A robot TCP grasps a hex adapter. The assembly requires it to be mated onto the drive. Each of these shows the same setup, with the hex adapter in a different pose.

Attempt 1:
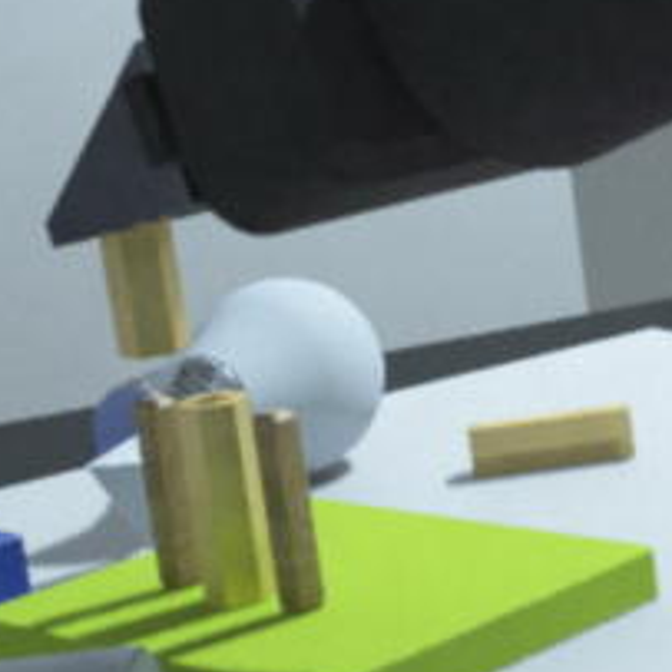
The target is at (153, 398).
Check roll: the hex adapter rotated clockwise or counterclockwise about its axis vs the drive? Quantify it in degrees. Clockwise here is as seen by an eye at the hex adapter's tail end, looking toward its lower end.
0 deg

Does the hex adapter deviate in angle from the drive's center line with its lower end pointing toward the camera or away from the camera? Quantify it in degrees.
1 deg away

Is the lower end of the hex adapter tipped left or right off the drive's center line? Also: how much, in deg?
1 deg right

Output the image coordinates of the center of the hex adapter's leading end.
(155, 352)

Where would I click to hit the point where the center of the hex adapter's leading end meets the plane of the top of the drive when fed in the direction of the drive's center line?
(162, 397)

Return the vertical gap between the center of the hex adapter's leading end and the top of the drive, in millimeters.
9.0

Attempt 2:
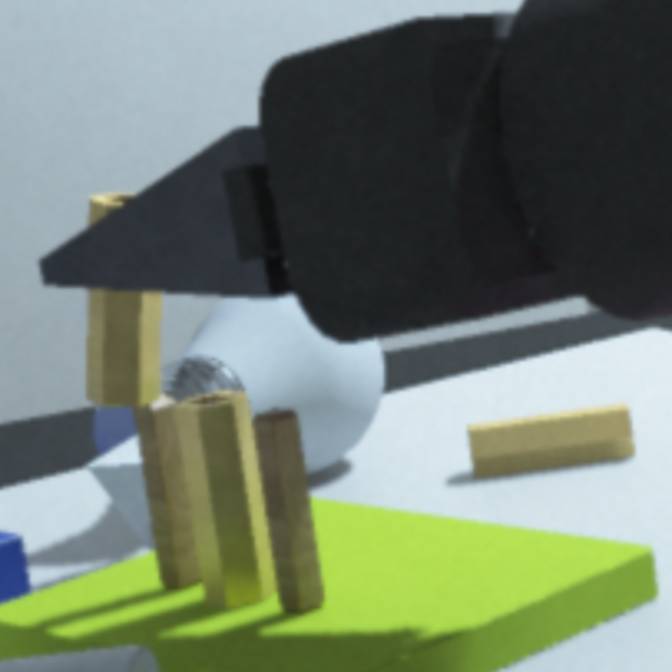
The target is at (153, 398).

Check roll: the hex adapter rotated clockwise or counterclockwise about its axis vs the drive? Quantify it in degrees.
9 deg clockwise

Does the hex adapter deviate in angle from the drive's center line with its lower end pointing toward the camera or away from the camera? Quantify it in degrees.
4 deg away

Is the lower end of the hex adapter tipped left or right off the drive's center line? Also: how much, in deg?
10 deg left

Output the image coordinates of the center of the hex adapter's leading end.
(123, 400)

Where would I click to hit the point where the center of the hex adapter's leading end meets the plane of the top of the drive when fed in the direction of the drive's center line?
(124, 408)

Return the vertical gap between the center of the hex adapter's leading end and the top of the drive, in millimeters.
1.6

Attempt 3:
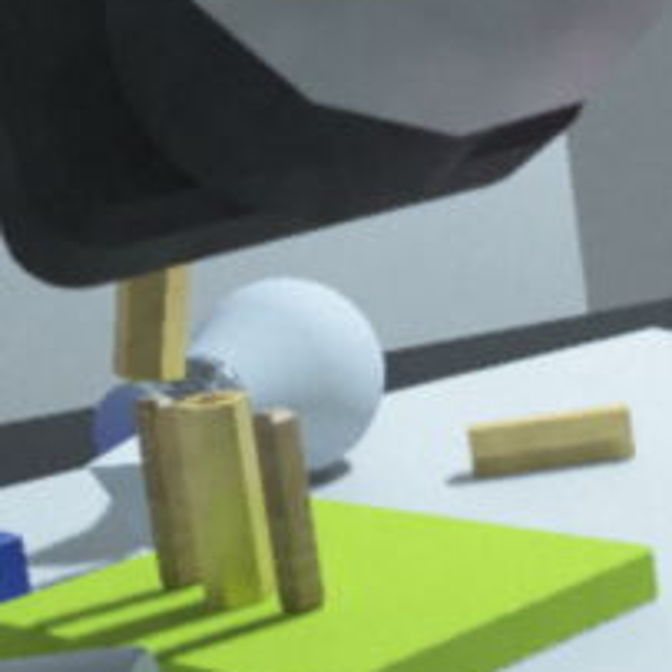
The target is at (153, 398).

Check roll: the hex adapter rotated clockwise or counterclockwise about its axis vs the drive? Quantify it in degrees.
16 deg clockwise

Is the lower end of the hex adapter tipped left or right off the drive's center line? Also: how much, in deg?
12 deg left

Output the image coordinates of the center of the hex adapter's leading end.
(148, 375)

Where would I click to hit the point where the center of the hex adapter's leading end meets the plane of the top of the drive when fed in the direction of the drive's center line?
(152, 402)

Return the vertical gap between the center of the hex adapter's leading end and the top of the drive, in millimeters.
5.3

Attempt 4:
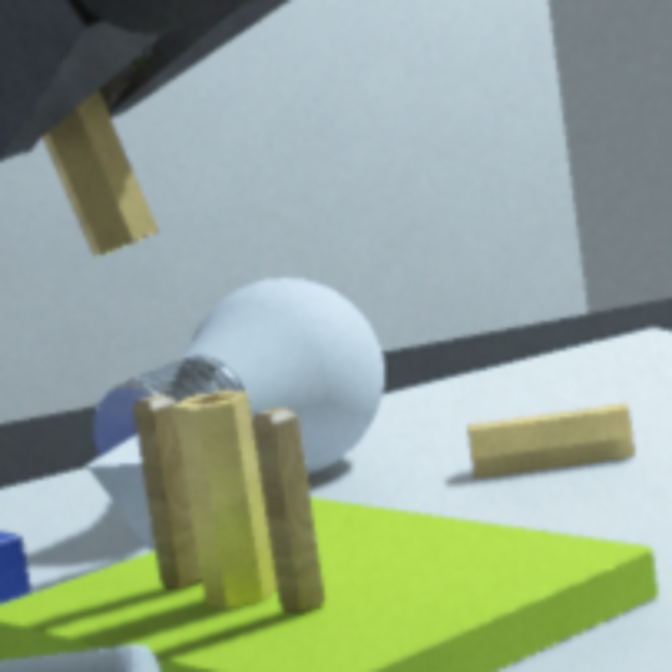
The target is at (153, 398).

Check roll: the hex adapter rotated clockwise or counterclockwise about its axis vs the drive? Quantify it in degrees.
20 deg clockwise

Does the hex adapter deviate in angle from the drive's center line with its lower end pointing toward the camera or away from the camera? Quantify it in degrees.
5 deg toward

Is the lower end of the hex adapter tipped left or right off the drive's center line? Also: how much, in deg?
14 deg right

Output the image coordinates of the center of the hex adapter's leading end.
(126, 244)

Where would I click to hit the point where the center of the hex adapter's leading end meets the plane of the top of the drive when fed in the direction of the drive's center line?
(151, 402)

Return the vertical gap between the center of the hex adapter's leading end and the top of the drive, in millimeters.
30.7

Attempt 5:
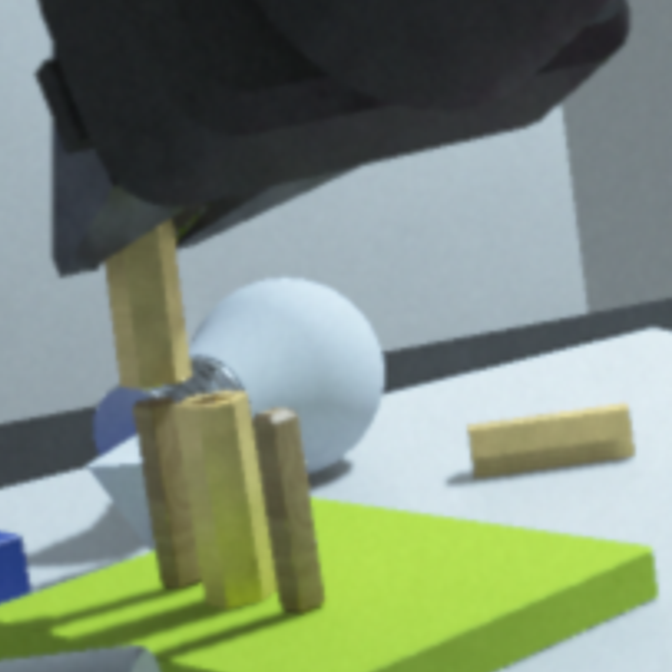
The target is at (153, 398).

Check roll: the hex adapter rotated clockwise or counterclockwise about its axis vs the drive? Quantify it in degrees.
1 deg clockwise

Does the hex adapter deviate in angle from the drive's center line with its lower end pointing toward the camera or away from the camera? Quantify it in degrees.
1 deg toward

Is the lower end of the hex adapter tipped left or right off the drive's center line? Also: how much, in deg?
2 deg left

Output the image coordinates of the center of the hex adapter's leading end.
(156, 382)

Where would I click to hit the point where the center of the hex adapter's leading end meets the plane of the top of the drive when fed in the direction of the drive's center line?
(158, 396)

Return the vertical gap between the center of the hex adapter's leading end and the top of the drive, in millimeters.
2.7

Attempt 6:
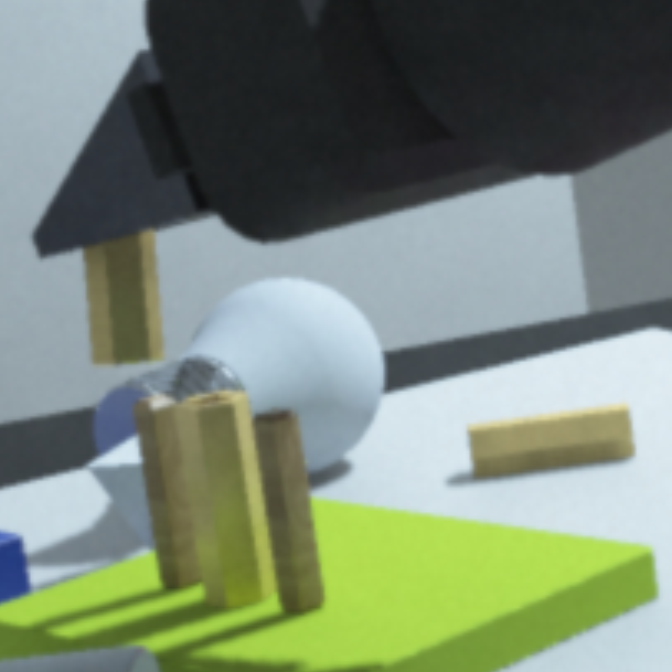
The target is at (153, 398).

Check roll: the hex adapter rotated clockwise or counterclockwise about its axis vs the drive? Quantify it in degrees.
2 deg counterclockwise

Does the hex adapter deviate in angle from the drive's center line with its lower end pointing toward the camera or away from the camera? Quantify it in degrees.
8 deg toward

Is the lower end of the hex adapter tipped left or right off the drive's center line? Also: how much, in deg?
4 deg left

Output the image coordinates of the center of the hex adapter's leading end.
(128, 363)

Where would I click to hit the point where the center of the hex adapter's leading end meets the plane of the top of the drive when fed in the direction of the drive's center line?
(135, 403)

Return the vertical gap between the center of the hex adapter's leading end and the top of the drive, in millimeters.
7.9

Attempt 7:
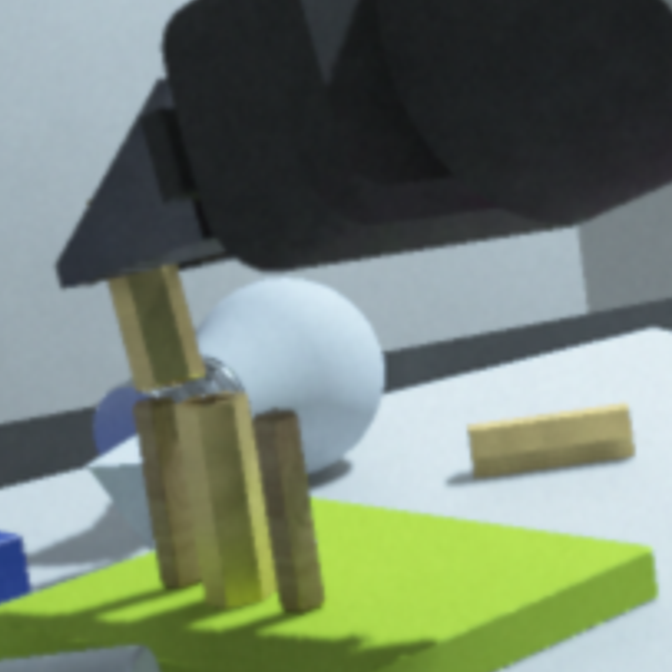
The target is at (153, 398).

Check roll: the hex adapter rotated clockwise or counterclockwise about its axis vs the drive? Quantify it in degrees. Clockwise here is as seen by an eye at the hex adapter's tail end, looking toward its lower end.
0 deg

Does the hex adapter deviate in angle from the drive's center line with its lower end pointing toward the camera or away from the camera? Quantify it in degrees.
15 deg toward

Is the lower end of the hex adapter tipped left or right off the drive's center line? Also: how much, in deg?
6 deg right

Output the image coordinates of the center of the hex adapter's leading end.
(171, 384)

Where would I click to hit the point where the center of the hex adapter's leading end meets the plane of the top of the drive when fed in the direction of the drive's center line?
(173, 394)

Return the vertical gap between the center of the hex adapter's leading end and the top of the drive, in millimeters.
1.9
